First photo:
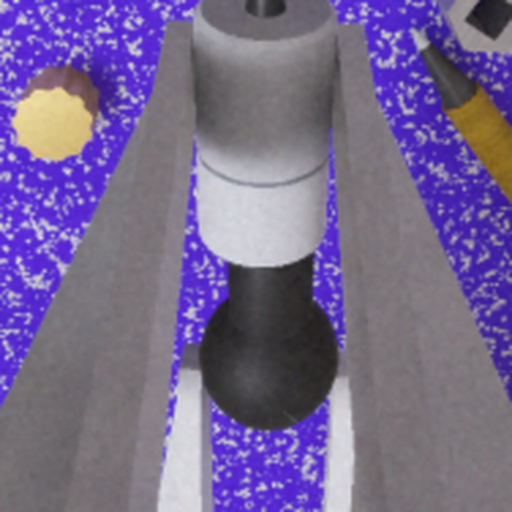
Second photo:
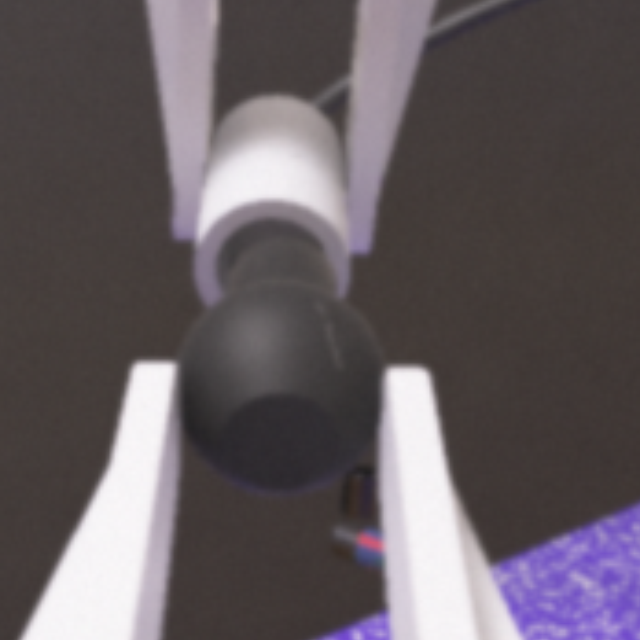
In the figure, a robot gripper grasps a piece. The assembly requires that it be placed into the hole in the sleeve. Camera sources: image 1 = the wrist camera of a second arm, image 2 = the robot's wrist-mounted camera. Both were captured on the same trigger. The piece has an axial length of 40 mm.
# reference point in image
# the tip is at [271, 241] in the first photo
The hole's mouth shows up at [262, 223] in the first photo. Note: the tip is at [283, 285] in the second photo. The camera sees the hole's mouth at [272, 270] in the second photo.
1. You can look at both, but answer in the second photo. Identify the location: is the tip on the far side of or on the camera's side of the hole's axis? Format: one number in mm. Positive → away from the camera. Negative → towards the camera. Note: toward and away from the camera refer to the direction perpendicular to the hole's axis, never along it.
+0.2

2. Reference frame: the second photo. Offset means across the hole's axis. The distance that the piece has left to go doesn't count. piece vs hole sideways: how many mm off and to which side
1.7 mm, right
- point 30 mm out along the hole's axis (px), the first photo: [260, 350]
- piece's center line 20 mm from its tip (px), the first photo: [269, 326]
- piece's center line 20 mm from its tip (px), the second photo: [282, 357]
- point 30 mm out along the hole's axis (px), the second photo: [268, 379]
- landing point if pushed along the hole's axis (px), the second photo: [284, 272]
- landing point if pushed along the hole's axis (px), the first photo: [272, 223]

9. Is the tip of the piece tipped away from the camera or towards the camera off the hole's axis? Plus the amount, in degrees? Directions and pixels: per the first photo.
0°
